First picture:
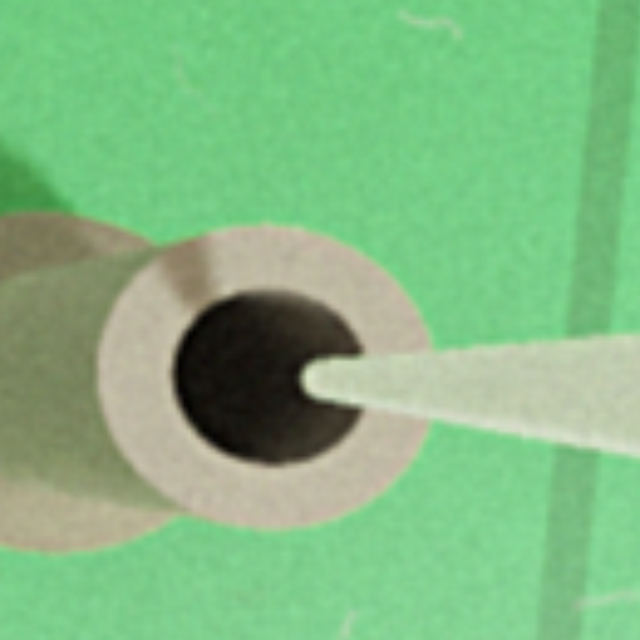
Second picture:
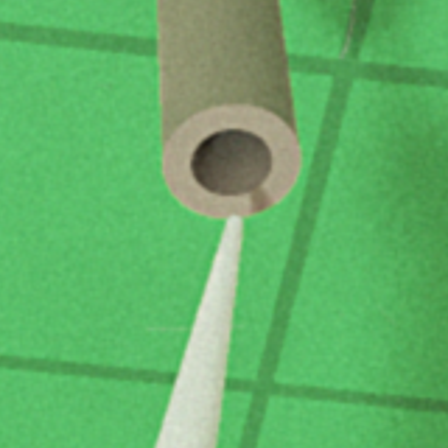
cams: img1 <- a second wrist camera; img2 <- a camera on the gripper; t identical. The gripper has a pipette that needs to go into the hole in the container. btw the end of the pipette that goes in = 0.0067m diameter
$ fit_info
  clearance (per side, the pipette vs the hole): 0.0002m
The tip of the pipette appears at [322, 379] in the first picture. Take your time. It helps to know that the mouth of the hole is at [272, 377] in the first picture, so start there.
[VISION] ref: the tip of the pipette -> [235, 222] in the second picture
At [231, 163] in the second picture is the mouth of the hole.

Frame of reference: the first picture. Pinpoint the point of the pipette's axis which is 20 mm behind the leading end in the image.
[564, 391]
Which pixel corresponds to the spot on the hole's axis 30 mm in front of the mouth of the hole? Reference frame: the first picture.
[457, 372]
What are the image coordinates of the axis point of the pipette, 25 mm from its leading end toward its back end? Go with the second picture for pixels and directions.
[193, 417]
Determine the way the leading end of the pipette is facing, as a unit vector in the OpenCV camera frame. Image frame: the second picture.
[0.21, -0.64, 0.74]
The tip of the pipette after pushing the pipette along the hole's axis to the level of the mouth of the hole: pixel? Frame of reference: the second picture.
[230, 162]
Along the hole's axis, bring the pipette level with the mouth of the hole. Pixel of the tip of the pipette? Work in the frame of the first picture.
[275, 380]
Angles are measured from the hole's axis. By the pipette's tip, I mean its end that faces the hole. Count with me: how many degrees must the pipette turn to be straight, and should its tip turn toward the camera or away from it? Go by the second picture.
2.7 degrees, toward the camera.
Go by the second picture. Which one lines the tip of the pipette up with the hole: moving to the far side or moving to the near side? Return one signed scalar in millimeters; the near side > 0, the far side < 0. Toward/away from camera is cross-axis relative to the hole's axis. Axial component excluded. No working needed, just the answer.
-0.1
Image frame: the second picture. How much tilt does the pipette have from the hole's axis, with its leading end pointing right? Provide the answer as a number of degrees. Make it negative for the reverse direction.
9.8
